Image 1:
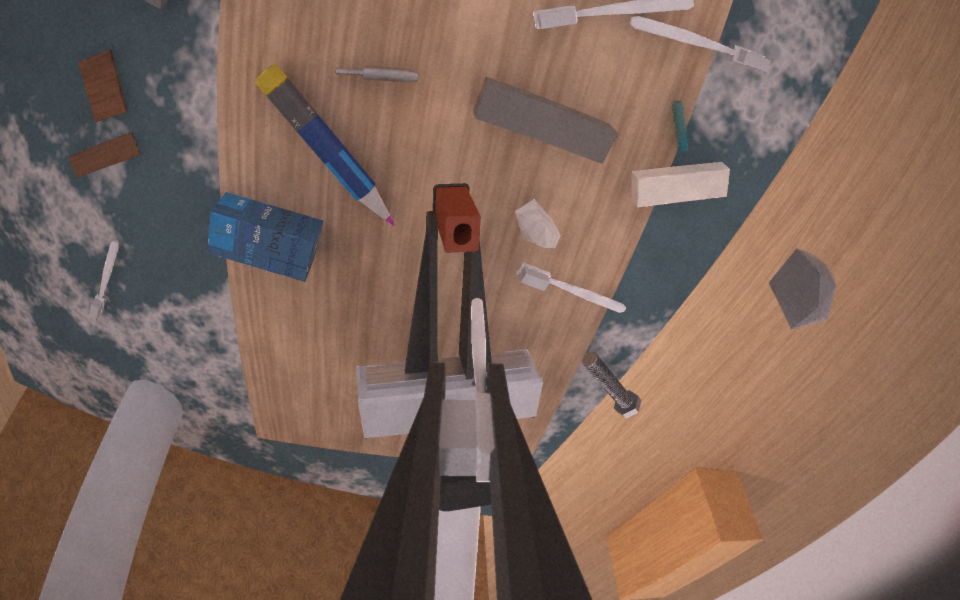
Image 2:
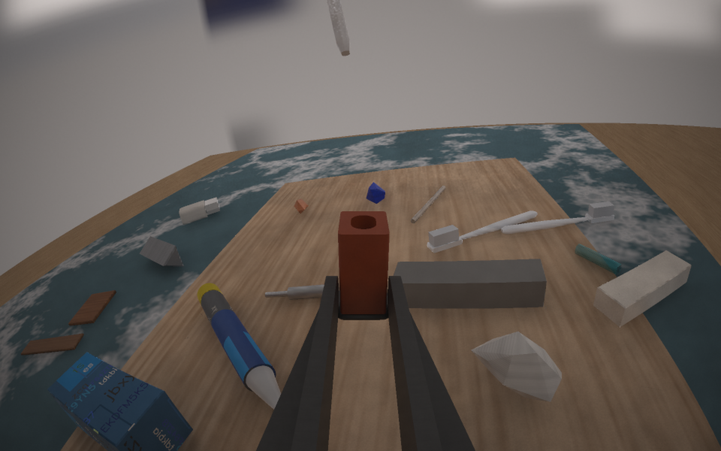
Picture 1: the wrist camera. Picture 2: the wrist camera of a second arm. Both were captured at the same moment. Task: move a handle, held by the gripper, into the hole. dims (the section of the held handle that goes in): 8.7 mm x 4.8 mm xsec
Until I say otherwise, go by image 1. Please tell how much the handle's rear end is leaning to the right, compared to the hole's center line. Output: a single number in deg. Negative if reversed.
-6
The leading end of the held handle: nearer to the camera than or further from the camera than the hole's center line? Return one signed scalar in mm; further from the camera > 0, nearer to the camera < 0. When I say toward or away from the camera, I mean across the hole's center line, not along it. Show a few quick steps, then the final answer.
Image 1: leading end at (476, 304), hole at (462, 234)
Image 2: leading end at (345, 53), hole at (363, 221)
Let g be the gap along the axis, d the offset away from image 1's camera, and s the offset to the right in image 1
s ≈ -5.0 mm
In image 1 it looks 30.0 mm out along the axis: 0.54 g + 0.84 d + 0.02 s = 30.0
In image 2 it looks 59.3 mm out along the axis: 0.92 g - 0.37 d + 0.14 s = 59.3
Solving: g = 63.3 mm, d = -4.8 mm
So: -4.8
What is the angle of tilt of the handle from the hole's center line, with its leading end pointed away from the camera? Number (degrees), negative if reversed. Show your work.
If it were straight, the handle would be seen about 41° from end-on
It's seen about 22° from end-on
Its rear end leans 41 - 22 = 19° nearer to the camera, so its leading end points further from the camera
So: 19
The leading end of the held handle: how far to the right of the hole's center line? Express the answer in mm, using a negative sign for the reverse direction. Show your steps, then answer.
Leading end at (476, 304), hole at (462, 234)
Gap along the axis ≈ 63.3 mm
Pushed straight in, it lands at (451, 230)
Its miss has a component of 9.4 px to the left
Scale that way ≈ 1.87 px/mm
Offset = 9.4 / 1.87 = 5.0 mm
So: -5.0
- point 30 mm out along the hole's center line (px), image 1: (474, 265)
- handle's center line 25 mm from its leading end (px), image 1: (478, 328)
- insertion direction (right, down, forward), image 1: [-0.22, -0.61, 0.76]
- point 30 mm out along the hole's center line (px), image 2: (363, 145)
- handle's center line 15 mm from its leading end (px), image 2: (337, 17)
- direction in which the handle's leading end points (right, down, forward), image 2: [0.21, 0.97, 0.11]
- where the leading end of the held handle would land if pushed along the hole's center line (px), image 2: (347, 218)
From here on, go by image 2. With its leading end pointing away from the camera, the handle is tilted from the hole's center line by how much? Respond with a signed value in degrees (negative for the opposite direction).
-17
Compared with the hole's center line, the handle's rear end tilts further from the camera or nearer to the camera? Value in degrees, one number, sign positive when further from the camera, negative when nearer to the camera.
17
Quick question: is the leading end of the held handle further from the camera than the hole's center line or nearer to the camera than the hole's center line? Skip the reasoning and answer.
further
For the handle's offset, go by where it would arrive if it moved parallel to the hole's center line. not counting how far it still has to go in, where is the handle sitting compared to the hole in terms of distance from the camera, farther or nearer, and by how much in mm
farther, 3.0 mm
